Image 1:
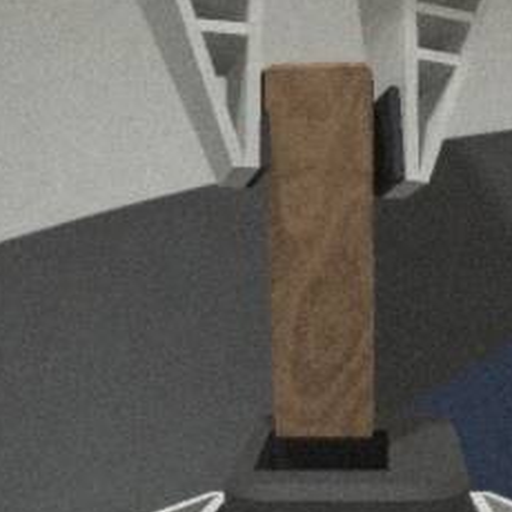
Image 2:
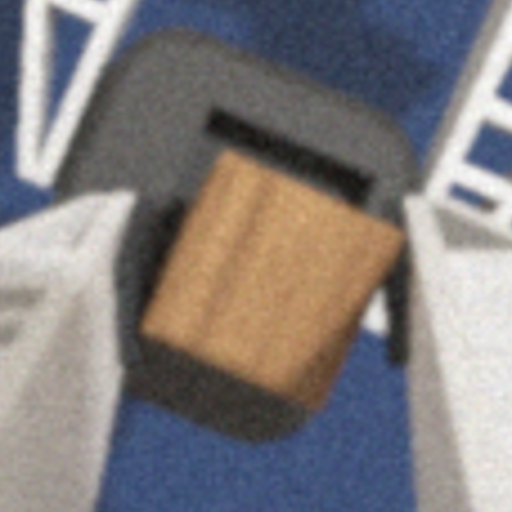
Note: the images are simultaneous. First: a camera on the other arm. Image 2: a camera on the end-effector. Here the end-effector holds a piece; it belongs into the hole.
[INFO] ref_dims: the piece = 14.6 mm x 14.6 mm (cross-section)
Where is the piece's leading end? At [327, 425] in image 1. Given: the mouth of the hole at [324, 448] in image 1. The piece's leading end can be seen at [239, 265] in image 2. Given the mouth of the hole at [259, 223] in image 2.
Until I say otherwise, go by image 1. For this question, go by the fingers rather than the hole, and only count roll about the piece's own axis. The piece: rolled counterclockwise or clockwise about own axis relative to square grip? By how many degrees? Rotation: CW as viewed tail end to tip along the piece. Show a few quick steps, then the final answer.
Across its tip, its midline runs from [287, 425] to [368, 425]
Square in the fingers, that would run from [289, 431] to [365, 420]
So it's rolled about 25° clockwise
Final answer: 25 degrees clockwise

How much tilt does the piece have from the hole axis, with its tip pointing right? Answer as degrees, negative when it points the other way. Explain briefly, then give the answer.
Tip at [327, 425]
50 mm back along its center line: [322, 106]
If it were straight, that would be at [323, 107]
The difference has a component of 1.2 px left
At about 6.78 px/mm, that's 1.2 / 6.78 = 0.2 mm
Its tail end leans asin(0.2 / 50) = 0° that way
Final answer: 0

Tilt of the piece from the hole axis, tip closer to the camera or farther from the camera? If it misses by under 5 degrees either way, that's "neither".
neither

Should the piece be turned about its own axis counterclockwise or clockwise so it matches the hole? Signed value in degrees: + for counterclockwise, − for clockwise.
1

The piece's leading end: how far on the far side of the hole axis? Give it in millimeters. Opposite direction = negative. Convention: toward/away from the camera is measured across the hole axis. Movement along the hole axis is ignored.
4.9

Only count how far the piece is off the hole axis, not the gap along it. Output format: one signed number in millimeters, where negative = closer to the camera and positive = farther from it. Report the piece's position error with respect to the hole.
4.9

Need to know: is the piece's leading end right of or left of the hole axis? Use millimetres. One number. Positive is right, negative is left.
0.5
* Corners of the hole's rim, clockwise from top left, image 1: [269, 429], [387, 429], [389, 470], [252, 471]
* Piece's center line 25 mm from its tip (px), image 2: [252, 271]
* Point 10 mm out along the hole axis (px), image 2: [263, 225]
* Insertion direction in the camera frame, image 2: [-0.09, -0.01, 1.00]
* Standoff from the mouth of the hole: 2.2 mm
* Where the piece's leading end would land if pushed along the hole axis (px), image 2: [239, 264]
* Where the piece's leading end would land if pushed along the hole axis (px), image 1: [327, 438]

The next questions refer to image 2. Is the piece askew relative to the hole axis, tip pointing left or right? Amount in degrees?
1 degree left

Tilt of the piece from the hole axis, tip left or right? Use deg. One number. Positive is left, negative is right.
1
